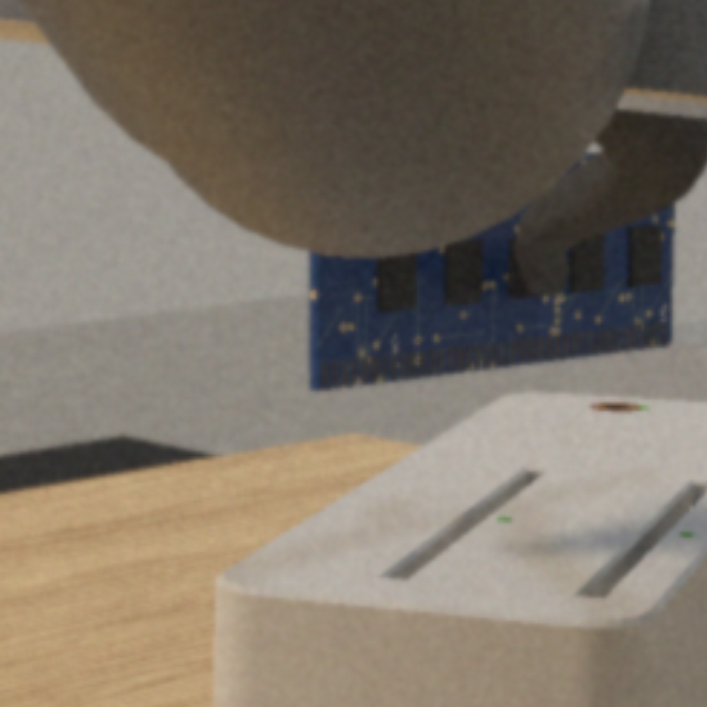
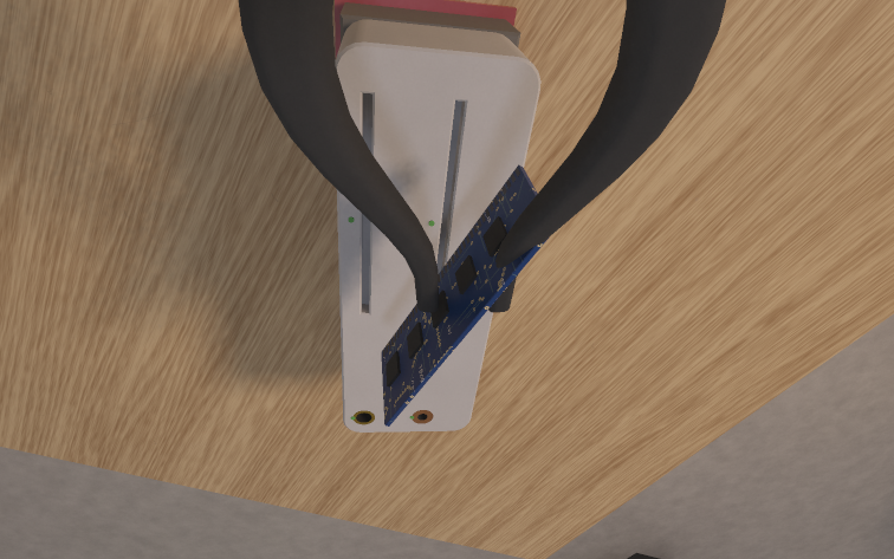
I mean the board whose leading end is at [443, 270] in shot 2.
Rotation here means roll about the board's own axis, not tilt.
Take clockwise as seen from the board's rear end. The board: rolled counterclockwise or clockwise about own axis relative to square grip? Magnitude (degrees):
32° clockwise
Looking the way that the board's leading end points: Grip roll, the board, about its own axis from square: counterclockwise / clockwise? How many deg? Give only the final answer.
32° clockwise
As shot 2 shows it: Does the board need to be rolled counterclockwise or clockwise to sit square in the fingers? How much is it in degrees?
32° counterclockwise
